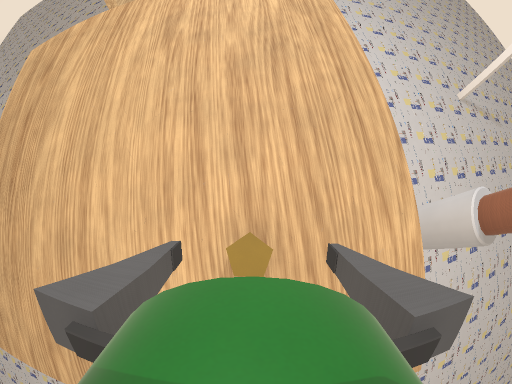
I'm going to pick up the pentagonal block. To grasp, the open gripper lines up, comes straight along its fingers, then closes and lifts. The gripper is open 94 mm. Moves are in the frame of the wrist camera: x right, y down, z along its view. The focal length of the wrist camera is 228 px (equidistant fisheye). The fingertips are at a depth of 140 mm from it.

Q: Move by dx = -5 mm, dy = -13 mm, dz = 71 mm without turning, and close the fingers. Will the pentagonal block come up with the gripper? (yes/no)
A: no

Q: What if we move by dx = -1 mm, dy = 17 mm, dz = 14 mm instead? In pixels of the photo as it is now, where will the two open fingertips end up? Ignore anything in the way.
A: [187, 268] and [318, 271]

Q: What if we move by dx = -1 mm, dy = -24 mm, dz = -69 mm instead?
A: [119, 232] and [383, 236]
